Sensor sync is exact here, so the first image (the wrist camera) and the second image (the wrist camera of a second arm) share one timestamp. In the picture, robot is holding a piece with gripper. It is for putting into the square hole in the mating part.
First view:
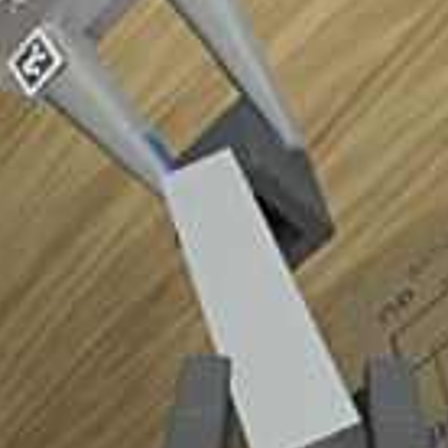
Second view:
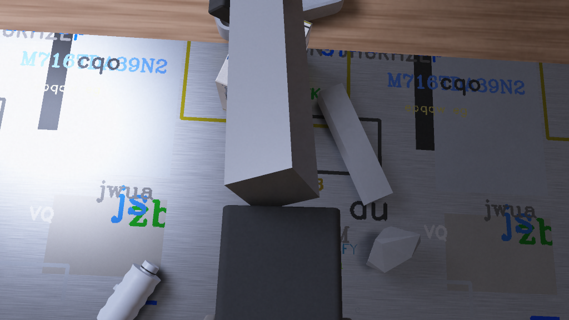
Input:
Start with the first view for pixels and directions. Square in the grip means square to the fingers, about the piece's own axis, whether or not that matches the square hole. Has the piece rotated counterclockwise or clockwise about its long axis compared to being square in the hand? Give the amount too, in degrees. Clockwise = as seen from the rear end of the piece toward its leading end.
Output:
Counterclockwise, 18°
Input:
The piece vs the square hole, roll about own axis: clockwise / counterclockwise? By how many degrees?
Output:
Clockwise, 25°
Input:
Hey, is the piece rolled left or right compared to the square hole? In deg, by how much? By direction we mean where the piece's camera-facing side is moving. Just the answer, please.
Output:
Right, 25°
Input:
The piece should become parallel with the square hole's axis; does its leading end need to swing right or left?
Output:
Right
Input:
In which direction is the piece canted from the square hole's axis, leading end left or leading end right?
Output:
Left
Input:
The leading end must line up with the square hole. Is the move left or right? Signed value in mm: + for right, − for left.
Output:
10
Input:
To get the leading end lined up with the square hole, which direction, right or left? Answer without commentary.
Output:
Right
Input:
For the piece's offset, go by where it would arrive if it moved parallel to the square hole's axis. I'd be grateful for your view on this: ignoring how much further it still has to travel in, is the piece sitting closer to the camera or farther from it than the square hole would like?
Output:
closer
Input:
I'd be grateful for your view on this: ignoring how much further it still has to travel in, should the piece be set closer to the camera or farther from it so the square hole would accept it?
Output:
farther
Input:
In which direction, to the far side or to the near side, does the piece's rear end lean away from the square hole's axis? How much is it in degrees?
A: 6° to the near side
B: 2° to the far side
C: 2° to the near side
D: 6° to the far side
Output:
D
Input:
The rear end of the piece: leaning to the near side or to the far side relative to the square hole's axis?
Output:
Far side
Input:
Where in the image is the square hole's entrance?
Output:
[256, 237]
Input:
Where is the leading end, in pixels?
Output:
[207, 191]
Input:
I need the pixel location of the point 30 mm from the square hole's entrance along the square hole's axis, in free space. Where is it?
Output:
[271, 312]
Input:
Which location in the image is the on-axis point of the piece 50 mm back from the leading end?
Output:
[267, 338]
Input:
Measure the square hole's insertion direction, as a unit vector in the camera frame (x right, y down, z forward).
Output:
[-0.15, -0.59, 0.79]
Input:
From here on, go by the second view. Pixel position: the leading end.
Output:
[273, 191]
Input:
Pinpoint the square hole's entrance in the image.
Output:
[281, 219]
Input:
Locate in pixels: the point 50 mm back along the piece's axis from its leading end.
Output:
[268, 37]
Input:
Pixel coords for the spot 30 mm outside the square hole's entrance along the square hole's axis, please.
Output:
[283, 119]
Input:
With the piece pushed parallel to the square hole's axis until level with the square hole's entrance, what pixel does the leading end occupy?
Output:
[273, 201]
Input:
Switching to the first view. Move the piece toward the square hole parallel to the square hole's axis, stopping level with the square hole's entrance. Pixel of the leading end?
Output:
[207, 186]
